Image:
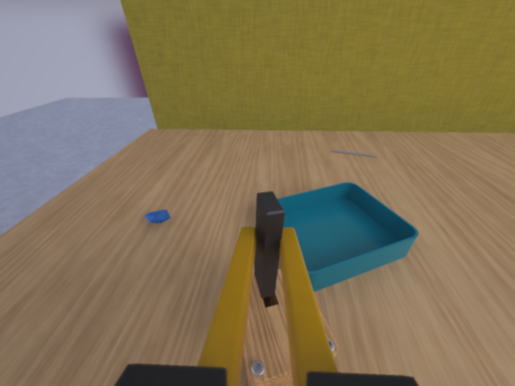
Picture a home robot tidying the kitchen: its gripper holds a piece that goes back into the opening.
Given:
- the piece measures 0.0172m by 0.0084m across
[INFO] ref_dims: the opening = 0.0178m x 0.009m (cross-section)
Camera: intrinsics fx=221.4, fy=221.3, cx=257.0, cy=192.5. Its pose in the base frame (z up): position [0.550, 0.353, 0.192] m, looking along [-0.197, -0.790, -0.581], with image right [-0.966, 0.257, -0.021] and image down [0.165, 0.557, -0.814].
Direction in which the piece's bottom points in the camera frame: [-0.03, 0.83, 0.55]
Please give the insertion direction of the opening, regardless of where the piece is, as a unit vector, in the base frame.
[0.00, 0.00, -1.00]
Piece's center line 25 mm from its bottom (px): (265, 257)
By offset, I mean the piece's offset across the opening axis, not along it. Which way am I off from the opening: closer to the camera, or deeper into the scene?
Closer to the camera.
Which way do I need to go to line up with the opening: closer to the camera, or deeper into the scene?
Deeper into the scene.
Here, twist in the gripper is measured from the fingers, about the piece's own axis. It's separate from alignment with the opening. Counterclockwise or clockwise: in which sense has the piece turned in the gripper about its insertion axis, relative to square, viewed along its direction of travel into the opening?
Counterclockwise
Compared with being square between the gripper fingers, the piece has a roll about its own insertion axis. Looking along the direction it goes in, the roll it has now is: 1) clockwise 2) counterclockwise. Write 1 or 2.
2
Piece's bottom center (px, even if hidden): (263, 284)
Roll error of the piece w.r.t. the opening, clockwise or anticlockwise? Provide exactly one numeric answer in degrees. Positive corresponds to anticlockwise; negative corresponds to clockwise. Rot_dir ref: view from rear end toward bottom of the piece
0
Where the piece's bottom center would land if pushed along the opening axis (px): (263, 295)
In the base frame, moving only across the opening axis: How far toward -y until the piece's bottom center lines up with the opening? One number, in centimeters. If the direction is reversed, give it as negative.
0.1
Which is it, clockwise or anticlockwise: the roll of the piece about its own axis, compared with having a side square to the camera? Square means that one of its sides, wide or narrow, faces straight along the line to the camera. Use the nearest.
Anticlockwise
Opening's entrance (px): (268, 292)
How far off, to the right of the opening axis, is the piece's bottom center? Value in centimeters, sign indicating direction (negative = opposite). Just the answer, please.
-0.3
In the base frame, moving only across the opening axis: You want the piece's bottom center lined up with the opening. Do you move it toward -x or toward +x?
-x
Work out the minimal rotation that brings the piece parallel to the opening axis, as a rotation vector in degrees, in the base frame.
[-1, 3, 0]
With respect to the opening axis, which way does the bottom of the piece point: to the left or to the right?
Left
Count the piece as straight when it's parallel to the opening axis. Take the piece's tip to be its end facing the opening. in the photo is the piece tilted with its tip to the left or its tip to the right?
left
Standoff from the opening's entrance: 1.2 cm
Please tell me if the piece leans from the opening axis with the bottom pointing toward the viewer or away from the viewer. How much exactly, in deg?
2 degrees toward
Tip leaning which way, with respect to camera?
Toward the camera.
